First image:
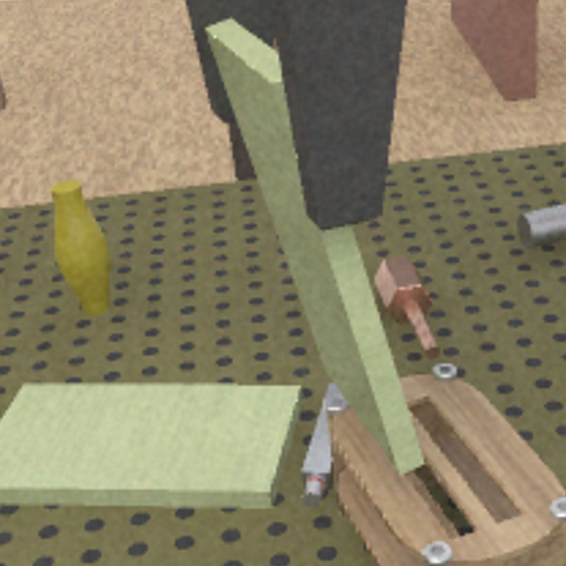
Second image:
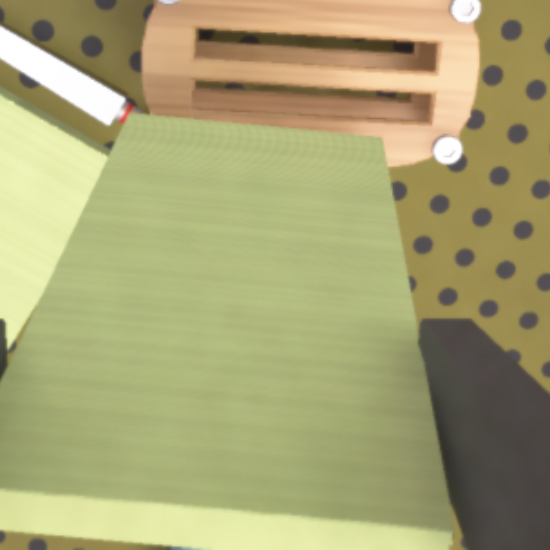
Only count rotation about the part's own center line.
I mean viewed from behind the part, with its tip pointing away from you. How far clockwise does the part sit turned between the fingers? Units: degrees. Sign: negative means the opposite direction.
2
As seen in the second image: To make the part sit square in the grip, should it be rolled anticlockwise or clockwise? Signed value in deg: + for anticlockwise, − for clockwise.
2
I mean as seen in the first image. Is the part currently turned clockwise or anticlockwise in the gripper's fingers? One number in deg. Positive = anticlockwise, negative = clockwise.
-2
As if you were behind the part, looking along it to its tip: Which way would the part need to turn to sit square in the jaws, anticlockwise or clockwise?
Anticlockwise
